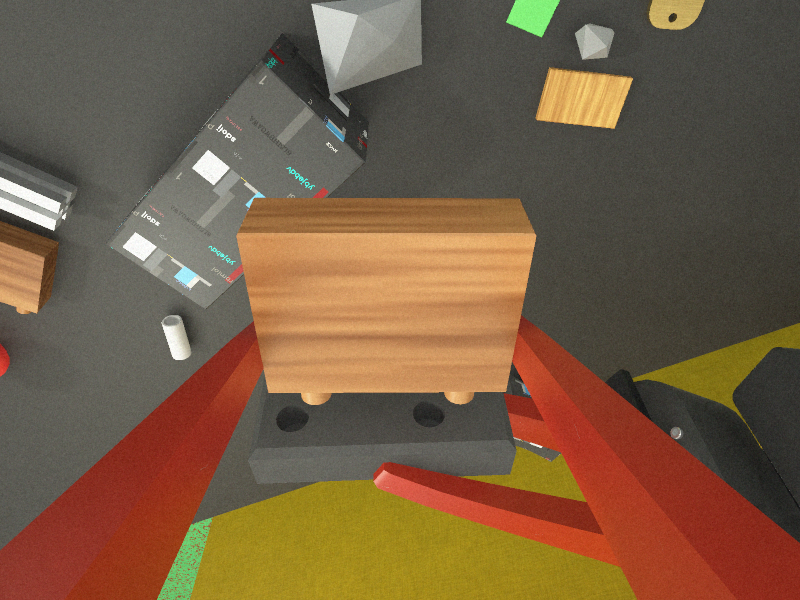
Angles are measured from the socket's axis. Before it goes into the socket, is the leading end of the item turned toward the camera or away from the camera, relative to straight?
toward

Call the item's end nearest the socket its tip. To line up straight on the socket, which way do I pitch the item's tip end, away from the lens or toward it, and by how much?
Away from the lens, 6°

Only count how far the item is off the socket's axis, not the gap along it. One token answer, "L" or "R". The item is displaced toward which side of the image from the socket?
R

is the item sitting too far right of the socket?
yes

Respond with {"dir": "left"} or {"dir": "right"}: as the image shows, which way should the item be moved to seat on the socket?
{"dir": "left"}
